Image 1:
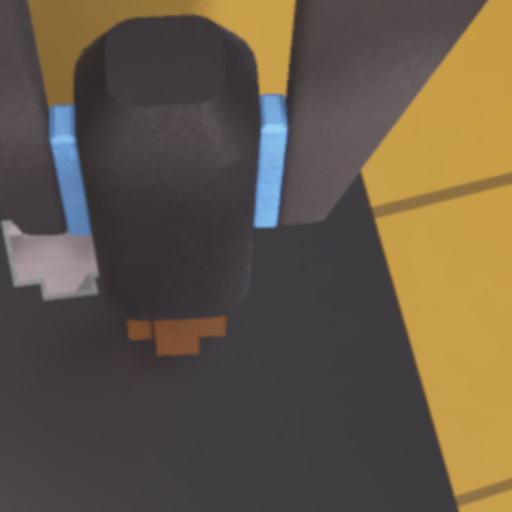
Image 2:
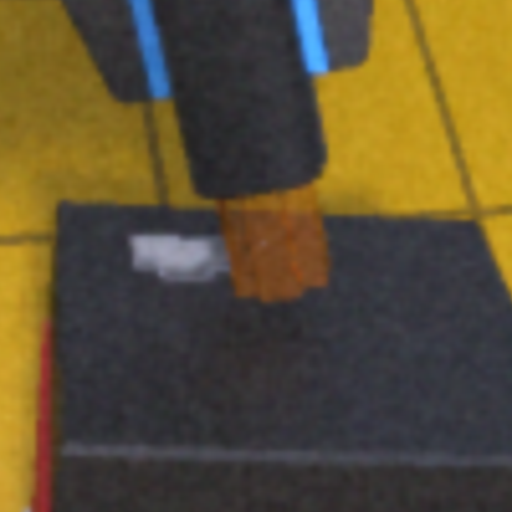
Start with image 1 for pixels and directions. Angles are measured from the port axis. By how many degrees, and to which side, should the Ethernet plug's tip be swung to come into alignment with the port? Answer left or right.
18 degrees, left
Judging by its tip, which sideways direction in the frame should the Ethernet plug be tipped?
Left
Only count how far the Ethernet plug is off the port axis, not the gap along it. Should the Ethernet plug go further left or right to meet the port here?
left
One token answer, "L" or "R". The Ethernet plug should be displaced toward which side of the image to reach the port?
L
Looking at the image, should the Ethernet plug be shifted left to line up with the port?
Yes
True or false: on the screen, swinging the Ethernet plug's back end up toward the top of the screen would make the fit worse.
True
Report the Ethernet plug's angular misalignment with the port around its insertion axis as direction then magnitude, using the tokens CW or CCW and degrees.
CW 12
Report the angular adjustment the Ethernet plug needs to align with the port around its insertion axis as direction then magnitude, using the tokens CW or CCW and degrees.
CCW 12
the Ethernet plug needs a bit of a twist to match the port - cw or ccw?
ccw
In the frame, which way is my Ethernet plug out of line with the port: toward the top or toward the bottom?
bottom
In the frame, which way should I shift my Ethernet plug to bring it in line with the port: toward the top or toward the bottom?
top
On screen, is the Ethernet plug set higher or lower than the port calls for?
lower
